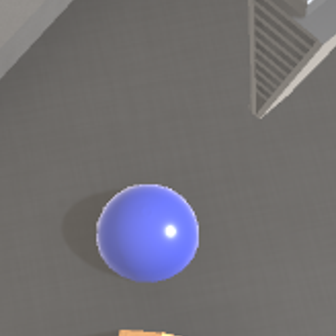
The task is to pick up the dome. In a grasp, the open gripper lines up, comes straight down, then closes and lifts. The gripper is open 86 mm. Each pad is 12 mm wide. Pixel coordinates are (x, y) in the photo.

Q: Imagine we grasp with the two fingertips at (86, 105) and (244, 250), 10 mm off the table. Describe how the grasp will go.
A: A finger catches its edge, and pushes it aside.
